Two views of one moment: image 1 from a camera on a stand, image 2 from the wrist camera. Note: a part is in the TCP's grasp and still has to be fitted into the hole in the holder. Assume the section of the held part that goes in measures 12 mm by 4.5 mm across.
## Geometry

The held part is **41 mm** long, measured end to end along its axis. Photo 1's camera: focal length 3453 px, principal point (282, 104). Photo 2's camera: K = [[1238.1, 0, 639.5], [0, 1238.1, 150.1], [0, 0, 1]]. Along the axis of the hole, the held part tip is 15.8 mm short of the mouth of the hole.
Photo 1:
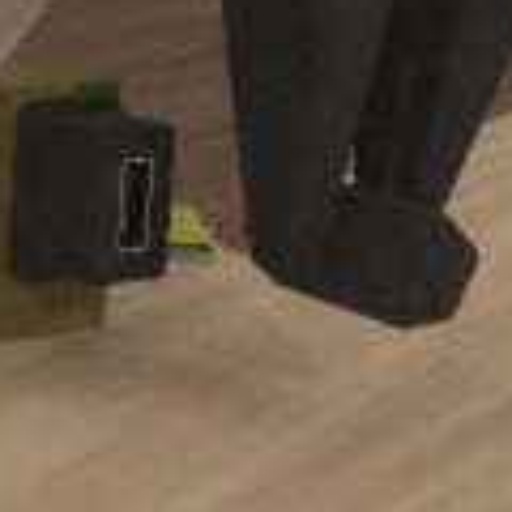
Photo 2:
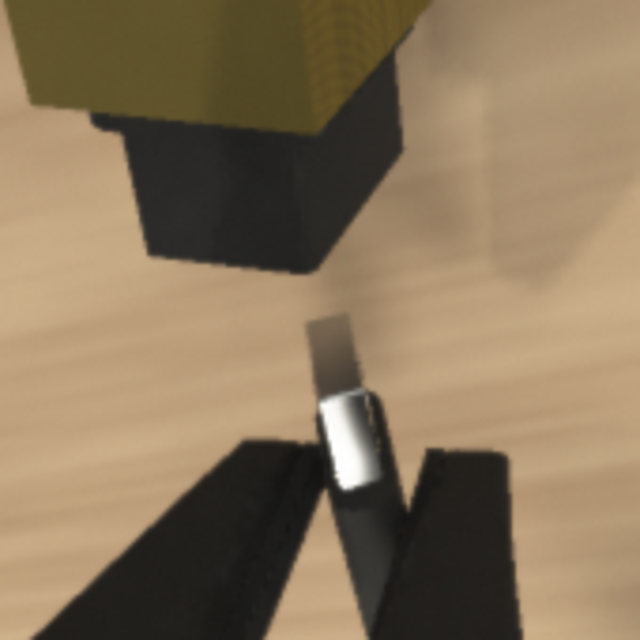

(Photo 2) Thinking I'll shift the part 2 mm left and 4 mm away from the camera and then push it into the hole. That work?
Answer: No. Swing the part's rear end 4.7° left and 3.3° toward the camera, pivoting on its tip. Roll it 29.0° counterclockwise, as seen from its rear end. Then make that move, and push it straight in.

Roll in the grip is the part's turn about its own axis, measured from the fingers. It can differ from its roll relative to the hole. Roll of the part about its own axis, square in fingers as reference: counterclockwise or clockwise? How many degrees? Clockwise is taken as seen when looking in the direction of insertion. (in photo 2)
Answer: Clockwise, 22.4°
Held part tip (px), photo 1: (233, 207)
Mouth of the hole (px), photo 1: (134, 205)
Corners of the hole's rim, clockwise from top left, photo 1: (124, 163), (150, 160), (144, 246), (118, 250)
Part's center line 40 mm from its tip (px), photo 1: (455, 282)
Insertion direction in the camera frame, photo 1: [-0.74, -0.15, 0.65]
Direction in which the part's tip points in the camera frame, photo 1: [-0.76, -0.24, 0.61]
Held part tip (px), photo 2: (333, 354)
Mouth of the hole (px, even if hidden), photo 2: (284, 197)
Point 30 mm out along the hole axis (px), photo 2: (321, 446)
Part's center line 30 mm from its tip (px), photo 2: (383, 558)
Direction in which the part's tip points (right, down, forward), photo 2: [-0.05, -0.83, -0.55]
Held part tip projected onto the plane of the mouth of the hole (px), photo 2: (314, 213)
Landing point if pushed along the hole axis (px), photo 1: (154, 188)

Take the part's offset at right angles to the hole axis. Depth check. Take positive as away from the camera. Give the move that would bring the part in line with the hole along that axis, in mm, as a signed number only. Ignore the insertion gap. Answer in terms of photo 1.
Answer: -3

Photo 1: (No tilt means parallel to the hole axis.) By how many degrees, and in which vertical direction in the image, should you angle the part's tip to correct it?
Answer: 4.3° down

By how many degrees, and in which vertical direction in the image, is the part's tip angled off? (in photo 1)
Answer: 4.3° up
